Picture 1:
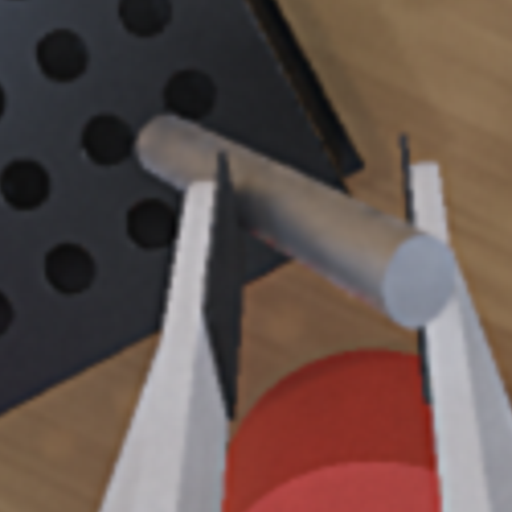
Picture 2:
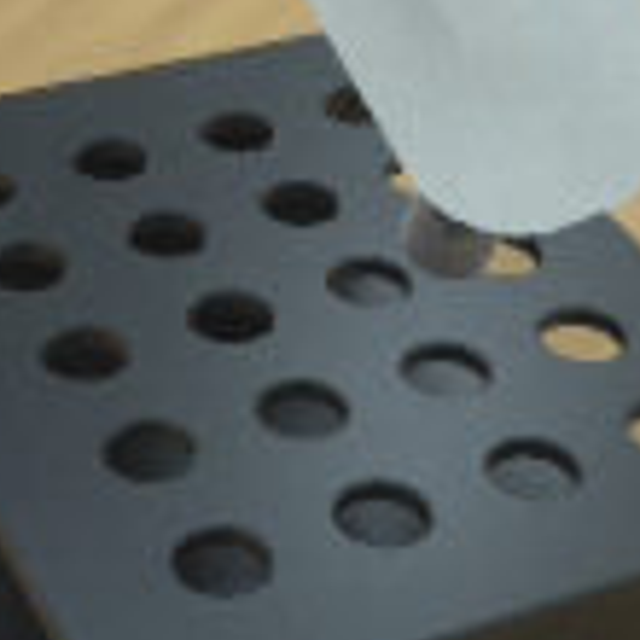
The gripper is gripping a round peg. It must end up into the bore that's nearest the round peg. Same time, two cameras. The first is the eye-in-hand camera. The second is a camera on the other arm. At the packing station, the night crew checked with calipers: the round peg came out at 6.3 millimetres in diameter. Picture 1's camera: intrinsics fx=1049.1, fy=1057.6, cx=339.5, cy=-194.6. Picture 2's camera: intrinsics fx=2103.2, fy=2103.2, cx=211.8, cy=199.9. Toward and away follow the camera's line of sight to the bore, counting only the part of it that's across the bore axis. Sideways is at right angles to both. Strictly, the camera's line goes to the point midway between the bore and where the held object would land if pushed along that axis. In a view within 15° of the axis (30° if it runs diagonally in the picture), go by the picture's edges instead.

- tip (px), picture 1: x=164, y=144
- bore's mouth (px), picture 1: x=189, y=96
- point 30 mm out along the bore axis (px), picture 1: x=141, y=176
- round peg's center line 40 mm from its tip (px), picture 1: x=354, y=245
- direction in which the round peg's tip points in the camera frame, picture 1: [-0.52, 0.07, 0.85]
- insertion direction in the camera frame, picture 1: [0.03, -0.01, 1.00]
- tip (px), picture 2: x=449, y=235
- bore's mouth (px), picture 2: x=382, y=512
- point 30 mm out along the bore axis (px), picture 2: x=421, y=167
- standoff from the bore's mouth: 25.9 mm
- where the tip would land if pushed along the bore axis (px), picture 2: x=413, y=529
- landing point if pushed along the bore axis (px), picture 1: x=201, y=80

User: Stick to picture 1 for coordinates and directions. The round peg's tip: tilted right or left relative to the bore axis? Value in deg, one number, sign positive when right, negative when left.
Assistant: -25

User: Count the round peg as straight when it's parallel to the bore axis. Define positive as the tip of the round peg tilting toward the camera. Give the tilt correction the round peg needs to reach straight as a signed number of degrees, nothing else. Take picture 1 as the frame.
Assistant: 23

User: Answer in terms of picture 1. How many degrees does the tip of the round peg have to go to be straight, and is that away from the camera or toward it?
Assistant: 23°, toward the camera

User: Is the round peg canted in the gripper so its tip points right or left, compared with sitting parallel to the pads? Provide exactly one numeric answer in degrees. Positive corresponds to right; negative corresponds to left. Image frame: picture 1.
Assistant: -33

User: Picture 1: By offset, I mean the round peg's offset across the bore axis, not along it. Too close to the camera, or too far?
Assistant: Too close.

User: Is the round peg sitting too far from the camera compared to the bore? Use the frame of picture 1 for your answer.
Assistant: No

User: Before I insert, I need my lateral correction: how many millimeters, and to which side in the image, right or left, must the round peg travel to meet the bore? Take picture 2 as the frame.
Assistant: 2.3 mm, left

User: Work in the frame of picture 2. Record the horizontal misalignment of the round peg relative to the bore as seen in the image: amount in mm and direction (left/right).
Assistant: 2.3 mm right
